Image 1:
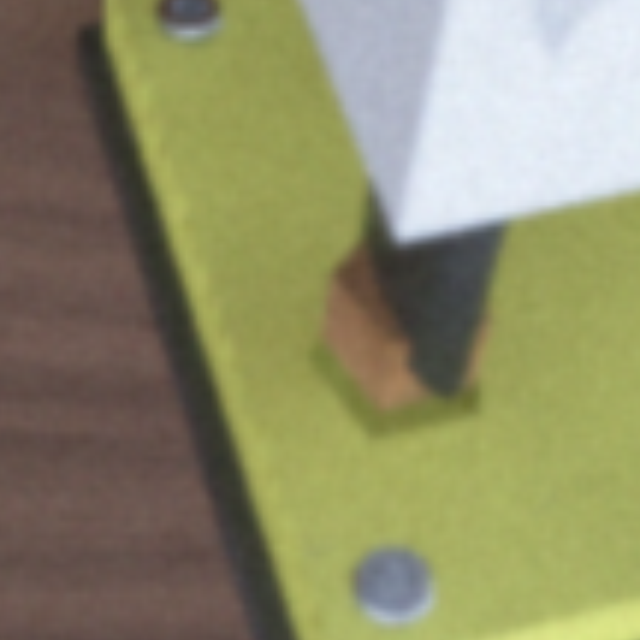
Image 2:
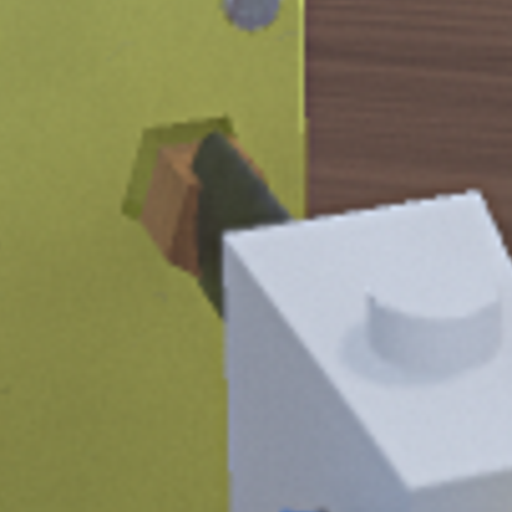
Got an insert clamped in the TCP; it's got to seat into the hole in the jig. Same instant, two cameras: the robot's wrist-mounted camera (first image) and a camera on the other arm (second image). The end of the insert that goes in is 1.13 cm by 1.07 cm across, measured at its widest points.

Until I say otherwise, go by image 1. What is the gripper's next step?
It's lined up and straight, so guide it straight in.
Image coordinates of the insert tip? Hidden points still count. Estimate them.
[403, 345]
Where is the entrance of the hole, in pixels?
[400, 360]
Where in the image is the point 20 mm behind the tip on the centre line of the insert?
[438, 180]
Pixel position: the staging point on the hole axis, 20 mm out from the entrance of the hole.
[435, 200]
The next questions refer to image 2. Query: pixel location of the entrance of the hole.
[188, 179]
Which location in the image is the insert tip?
[195, 188]
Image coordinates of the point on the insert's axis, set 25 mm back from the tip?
[291, 317]
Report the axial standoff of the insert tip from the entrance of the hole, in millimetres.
2.3 mm
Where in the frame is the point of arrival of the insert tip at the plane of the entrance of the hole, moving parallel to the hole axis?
[188, 178]
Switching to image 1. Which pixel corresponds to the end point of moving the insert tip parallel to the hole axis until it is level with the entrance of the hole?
[400, 361]
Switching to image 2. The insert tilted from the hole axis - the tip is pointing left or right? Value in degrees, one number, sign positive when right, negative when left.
-0.2
